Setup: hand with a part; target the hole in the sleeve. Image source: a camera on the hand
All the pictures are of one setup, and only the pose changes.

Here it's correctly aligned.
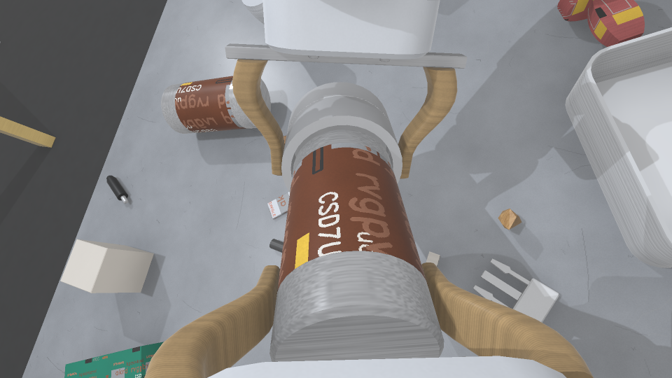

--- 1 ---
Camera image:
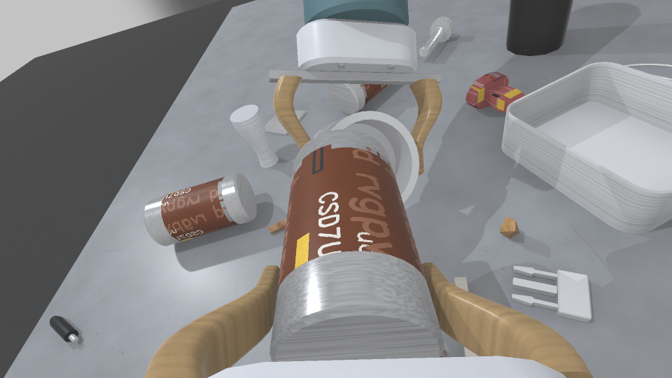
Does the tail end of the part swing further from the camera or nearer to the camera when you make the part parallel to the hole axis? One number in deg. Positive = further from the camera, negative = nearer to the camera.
9.5

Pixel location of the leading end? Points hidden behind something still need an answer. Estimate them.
(342, 171)

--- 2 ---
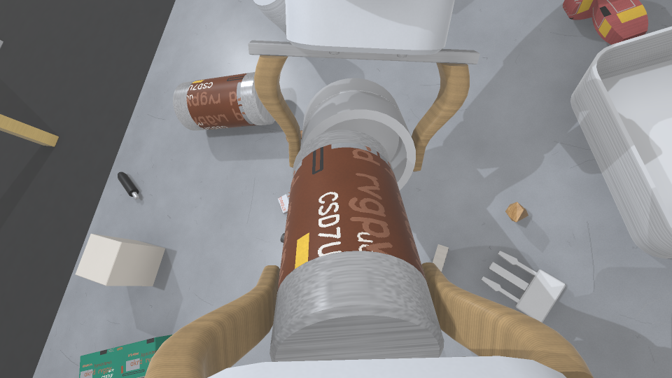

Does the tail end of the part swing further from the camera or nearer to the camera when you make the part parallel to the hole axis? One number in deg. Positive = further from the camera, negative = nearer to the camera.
0.0

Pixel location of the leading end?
(342, 171)
